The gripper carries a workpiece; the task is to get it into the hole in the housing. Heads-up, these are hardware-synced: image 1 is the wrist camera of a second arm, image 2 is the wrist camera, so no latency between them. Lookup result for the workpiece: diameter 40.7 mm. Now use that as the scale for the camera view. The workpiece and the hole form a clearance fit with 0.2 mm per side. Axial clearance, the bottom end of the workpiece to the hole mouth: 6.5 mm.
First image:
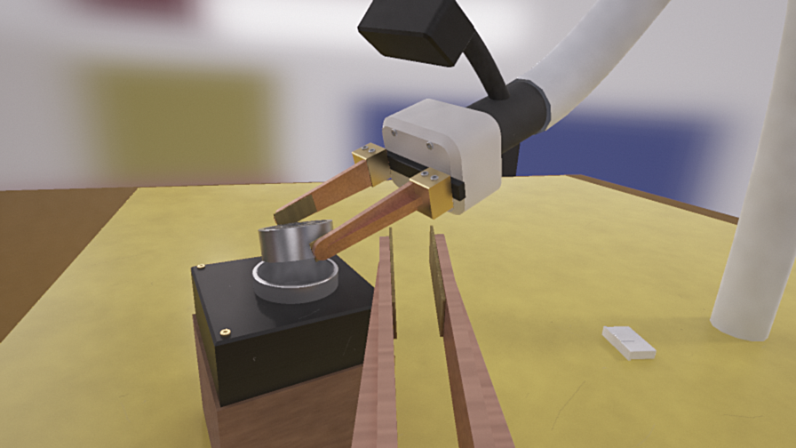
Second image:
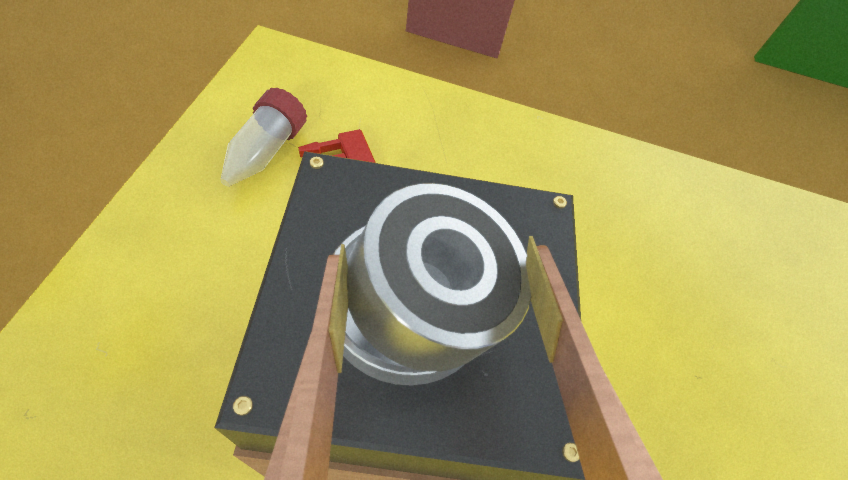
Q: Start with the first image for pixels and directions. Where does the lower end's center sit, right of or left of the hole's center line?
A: Right

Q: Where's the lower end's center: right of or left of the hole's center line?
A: Right

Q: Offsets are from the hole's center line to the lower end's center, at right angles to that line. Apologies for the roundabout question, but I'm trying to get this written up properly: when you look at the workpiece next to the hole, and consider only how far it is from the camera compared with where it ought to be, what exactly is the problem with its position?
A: It's too far from the camera

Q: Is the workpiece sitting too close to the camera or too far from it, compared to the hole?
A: Too far

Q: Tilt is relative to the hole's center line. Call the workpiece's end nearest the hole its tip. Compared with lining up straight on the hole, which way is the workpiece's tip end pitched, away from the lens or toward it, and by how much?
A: Toward the lens, 14°

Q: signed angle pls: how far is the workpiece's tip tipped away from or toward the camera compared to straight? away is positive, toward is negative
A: -14°

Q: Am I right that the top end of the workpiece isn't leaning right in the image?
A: Yes

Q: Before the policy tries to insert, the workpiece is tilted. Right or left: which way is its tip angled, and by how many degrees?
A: Right, 6 degrees
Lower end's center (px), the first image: [300, 254]
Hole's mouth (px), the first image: [296, 268]
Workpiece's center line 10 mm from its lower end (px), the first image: [297, 237]
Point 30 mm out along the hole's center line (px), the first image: [294, 216]
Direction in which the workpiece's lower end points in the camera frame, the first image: [0.11, 0.99, 0.10]
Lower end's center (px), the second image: [424, 289]
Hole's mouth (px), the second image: [411, 287]
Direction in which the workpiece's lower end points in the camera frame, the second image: [-0.37, 0.49, 0.79]
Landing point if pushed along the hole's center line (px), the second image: [421, 300]
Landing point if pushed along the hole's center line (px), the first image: [300, 265]

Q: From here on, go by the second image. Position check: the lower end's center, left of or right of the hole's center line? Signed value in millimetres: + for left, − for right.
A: -3.4

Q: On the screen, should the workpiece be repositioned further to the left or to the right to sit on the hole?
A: It should be repositioned further to the left.
